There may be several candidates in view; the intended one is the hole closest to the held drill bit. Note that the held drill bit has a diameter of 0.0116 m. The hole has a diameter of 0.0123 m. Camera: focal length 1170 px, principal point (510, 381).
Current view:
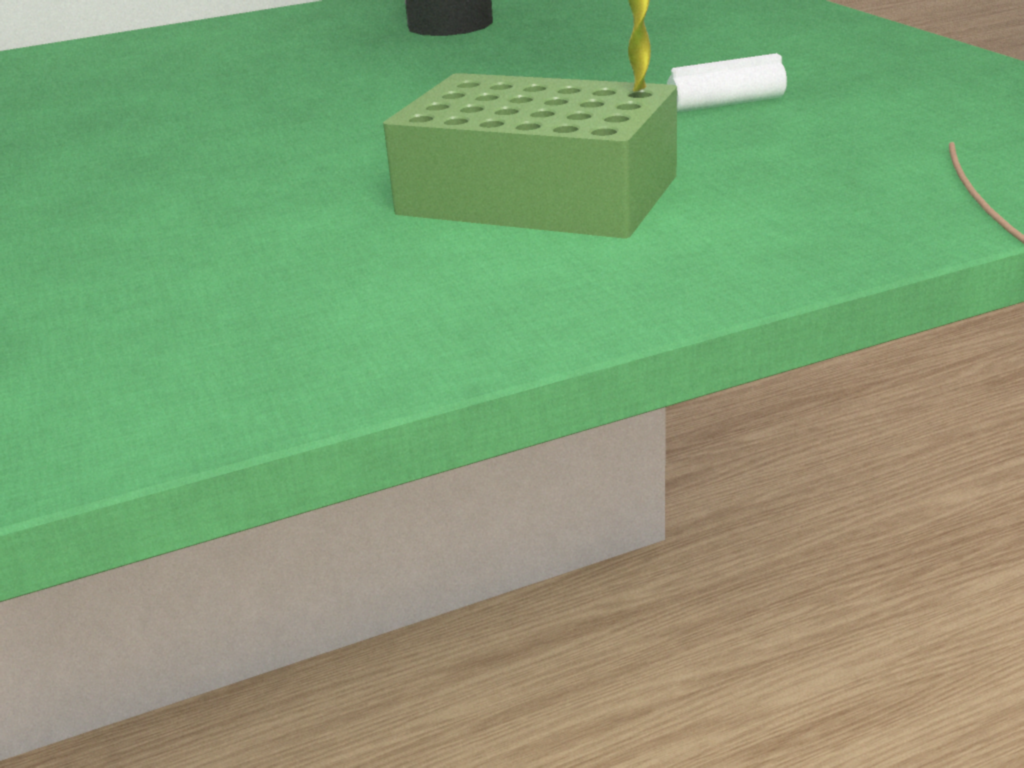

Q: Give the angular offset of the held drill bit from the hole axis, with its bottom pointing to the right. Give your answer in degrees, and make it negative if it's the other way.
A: 0

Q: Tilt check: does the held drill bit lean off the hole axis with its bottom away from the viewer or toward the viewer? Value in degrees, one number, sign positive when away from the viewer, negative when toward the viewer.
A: 0
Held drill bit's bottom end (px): (639, 88)
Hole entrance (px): (639, 93)
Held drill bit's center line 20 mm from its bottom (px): (639, 49)
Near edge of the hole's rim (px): (640, 97)
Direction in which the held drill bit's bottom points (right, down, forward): [0.07, 0.86, 0.51]
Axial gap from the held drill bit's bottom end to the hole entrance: 2.9 mm
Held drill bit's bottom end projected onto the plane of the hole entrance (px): (639, 93)
